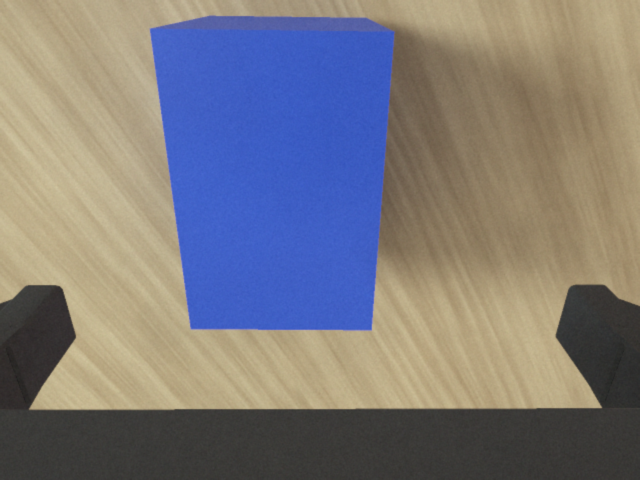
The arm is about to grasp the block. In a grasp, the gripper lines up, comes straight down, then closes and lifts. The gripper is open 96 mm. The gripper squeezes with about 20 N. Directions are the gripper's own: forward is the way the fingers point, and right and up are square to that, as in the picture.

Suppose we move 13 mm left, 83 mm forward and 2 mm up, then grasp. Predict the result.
It's held firmly, and lifts cleanly.

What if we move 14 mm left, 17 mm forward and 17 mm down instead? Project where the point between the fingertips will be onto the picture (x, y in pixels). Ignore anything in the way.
(257, 328)

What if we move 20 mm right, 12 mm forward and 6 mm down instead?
(403, 302)

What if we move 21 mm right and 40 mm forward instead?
(393, 224)

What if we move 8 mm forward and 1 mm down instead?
(316, 294)

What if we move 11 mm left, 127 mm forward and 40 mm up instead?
(288, 38)

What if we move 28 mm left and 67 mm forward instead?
(227, 188)

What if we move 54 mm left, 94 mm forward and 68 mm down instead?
(190, 313)

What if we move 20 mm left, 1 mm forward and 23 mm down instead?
(224, 396)
